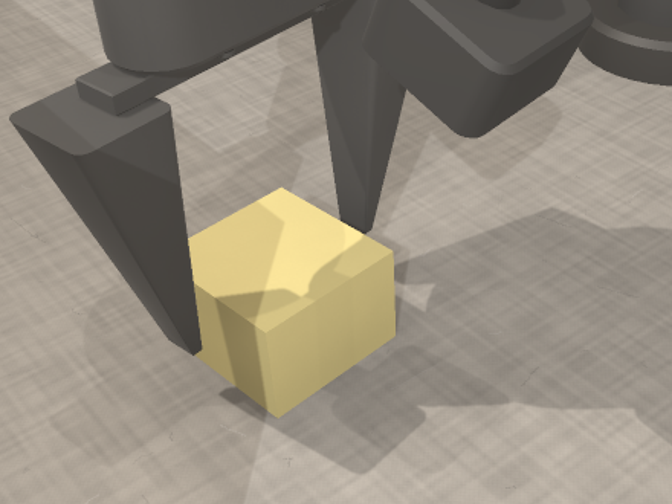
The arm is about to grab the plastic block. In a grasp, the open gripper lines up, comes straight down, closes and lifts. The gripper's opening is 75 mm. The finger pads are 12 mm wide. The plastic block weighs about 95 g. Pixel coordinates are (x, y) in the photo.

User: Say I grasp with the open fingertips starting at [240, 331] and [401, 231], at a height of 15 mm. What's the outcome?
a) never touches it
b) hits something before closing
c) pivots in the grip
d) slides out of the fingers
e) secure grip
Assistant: b
